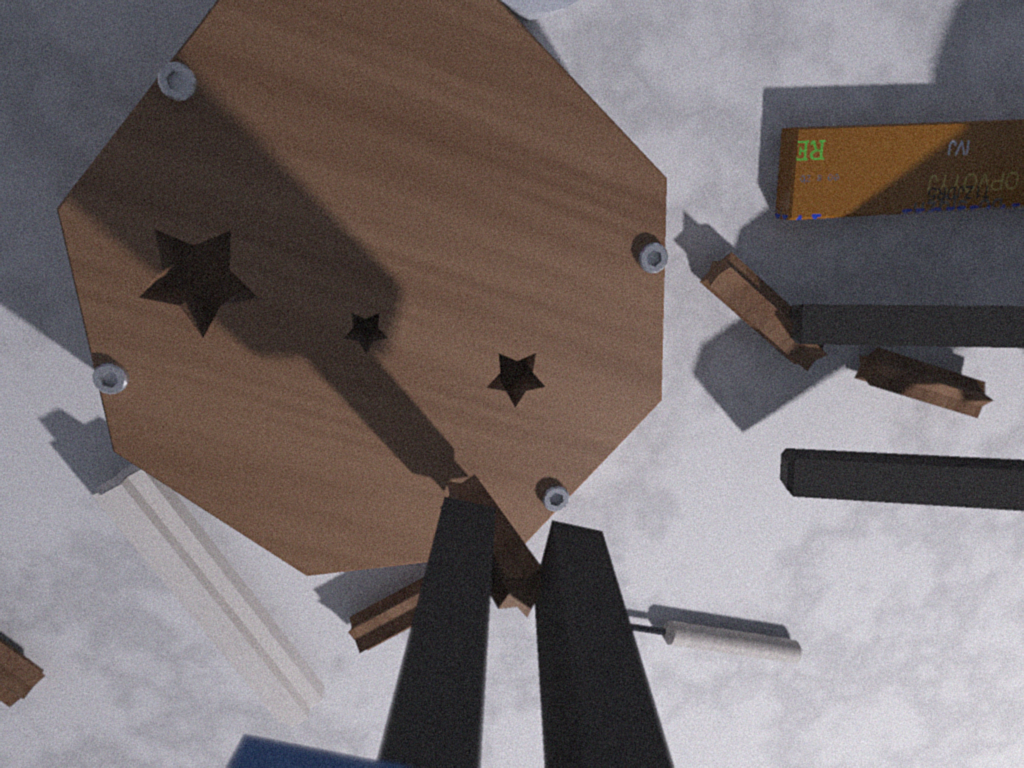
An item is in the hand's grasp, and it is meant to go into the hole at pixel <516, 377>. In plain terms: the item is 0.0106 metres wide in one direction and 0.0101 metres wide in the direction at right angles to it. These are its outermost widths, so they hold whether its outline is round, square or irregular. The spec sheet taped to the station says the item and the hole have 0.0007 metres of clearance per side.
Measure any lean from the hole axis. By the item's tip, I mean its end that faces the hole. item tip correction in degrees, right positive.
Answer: 11
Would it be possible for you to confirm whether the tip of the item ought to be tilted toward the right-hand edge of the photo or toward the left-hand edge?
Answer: It ought to be tilted toward the right-hand edge.
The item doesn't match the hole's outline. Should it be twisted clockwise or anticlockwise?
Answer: clockwise
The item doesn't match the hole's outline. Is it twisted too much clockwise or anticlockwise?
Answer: anticlockwise
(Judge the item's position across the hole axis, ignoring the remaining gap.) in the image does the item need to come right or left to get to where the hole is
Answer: right
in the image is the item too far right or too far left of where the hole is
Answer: too far left
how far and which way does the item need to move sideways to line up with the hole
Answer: 19.3 mm right
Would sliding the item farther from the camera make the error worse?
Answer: Yes
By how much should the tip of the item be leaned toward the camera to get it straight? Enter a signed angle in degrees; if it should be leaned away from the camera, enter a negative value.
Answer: -6°
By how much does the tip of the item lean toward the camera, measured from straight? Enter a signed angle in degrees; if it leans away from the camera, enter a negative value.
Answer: 6°
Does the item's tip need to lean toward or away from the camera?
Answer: It needs to lean away from the camera.
